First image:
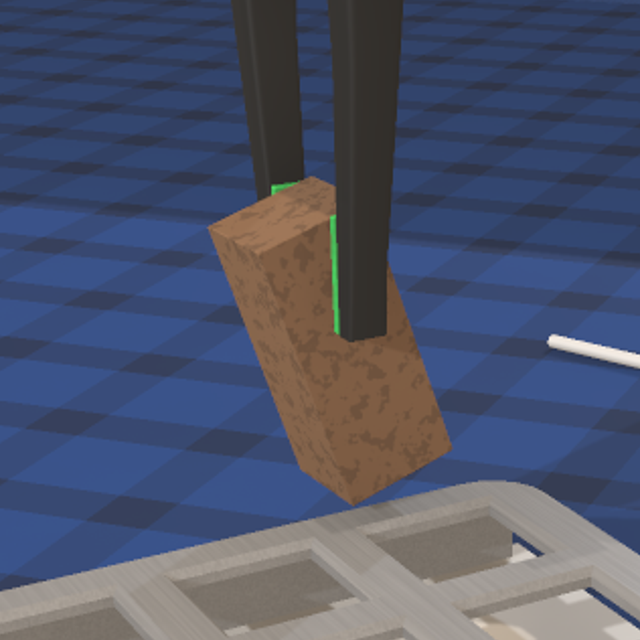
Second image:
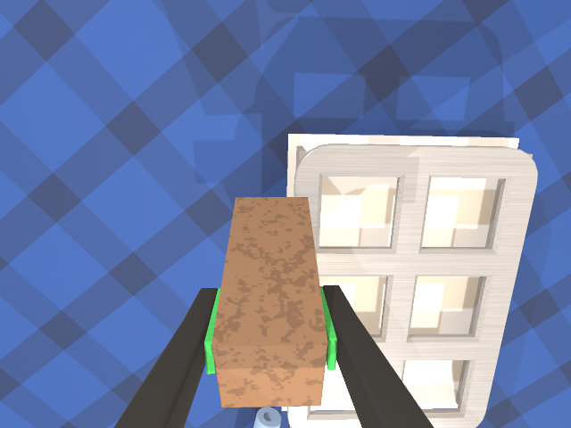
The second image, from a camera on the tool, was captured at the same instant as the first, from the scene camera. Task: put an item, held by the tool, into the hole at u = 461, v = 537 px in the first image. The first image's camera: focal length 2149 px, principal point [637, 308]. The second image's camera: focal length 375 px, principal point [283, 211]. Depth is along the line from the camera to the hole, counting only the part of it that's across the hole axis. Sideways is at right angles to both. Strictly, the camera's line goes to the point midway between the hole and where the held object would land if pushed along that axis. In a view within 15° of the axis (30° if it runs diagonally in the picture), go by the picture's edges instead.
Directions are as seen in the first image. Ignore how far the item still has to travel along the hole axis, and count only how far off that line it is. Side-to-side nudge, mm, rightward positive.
21.6 mm
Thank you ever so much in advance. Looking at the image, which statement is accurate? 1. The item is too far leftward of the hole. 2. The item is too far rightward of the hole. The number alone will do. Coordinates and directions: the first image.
1
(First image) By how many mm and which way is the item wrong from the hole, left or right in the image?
21.6 mm left
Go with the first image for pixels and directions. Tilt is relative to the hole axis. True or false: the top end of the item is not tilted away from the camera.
True
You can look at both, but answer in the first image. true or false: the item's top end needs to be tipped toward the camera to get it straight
false
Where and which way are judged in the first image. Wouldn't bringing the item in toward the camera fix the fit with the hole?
Yes
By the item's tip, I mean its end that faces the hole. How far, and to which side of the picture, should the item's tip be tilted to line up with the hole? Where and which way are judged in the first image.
15.7° to the left
